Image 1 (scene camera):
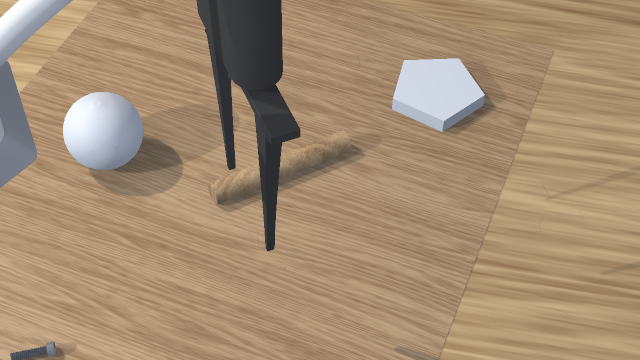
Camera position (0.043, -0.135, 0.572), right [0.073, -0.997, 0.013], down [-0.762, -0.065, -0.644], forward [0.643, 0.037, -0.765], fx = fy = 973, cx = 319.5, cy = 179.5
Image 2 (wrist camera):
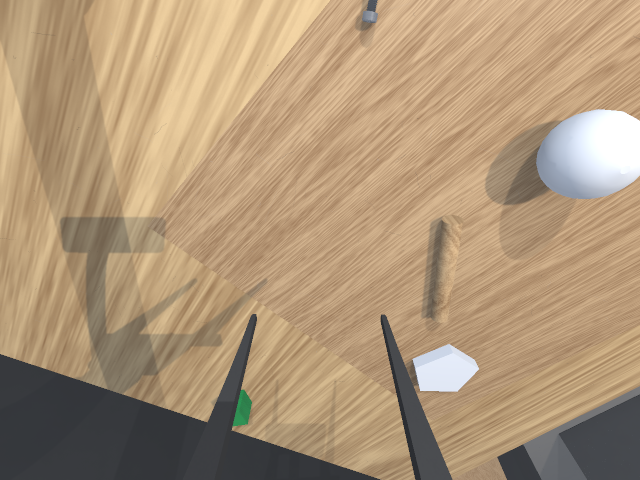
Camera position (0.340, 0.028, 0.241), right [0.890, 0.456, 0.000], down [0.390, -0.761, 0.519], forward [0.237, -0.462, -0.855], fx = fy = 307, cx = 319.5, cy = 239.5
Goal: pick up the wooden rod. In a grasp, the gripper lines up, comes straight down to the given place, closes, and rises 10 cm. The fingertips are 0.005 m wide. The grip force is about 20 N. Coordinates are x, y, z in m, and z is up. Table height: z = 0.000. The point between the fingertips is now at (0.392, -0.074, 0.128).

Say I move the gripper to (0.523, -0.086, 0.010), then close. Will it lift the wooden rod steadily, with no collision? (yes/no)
yes
